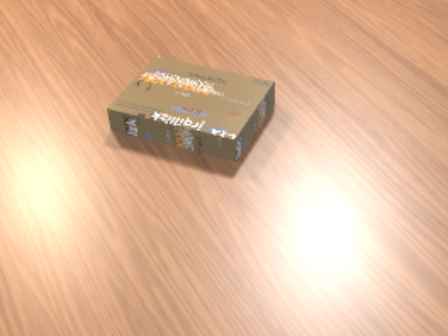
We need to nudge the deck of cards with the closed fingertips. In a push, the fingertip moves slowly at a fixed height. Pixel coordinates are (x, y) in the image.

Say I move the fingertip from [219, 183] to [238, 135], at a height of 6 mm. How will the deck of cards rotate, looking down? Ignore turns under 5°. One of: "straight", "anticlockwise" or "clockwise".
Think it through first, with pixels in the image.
In the image, it goes mostly up.
The center of mass is at [193, 105].
The push's line passes right of the center of mass.
Pushing up, right of the center of mass, turns it counterclockwise.
Answer: anticlockwise
